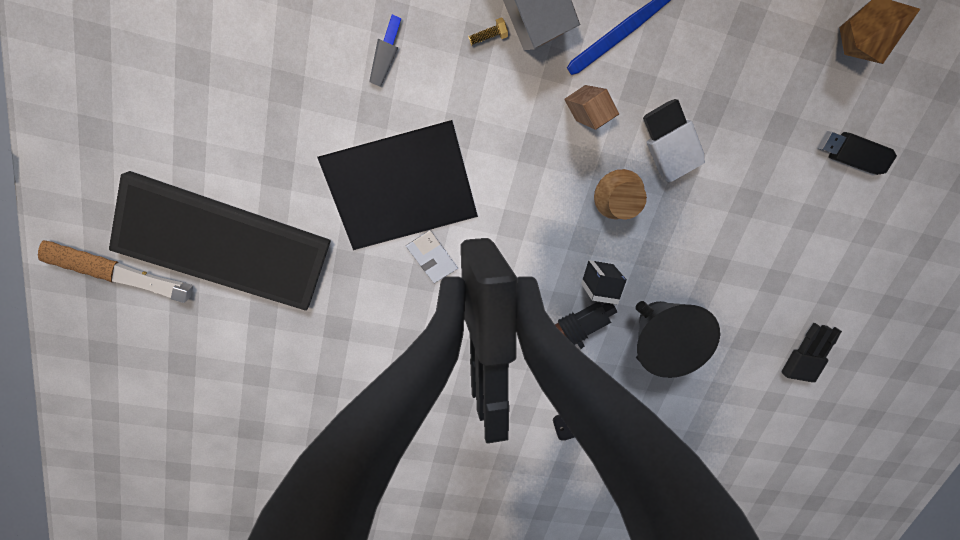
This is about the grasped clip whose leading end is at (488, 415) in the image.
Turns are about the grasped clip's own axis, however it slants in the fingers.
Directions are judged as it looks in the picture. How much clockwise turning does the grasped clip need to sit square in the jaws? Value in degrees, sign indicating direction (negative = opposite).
11
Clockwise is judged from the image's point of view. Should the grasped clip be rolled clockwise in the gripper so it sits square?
Yes
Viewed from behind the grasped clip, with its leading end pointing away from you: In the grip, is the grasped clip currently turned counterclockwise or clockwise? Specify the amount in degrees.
Counterclockwise, 11°
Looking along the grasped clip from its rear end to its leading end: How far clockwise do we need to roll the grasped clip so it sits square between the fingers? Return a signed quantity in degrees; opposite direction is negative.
11
